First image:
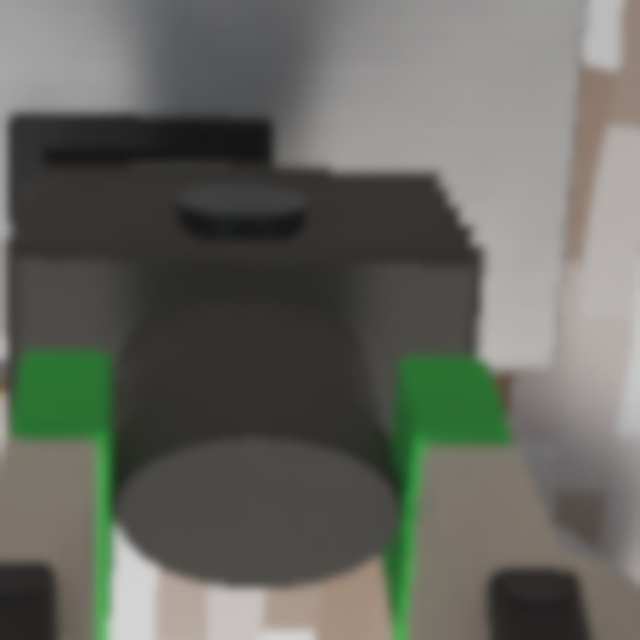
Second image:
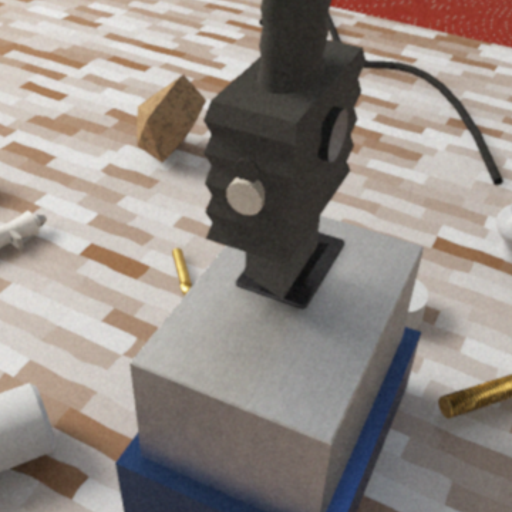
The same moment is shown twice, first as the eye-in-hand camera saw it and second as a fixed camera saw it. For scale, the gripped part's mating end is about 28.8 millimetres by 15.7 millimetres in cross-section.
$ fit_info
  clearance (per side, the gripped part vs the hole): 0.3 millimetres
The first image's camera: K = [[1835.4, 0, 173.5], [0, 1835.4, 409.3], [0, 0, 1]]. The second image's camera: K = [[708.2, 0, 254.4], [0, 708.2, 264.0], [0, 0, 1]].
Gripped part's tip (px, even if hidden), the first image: (228, 215)
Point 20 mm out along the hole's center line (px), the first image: (136, 236)
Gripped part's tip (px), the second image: (278, 266)
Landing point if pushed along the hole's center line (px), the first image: (227, 204)
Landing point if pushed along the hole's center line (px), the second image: (277, 282)
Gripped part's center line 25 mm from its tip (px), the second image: (282, 205)
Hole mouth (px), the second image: (292, 260)
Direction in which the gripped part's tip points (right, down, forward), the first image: [0.00, -0.34, 0.94]
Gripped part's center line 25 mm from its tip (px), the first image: (232, 260)
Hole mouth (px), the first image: (139, 203)
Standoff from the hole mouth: 7.2 mm

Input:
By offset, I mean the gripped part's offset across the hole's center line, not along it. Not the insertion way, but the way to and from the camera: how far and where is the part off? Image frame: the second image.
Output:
12.2 mm too close to the camera

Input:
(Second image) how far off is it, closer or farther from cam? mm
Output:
closer, 12.2 mm
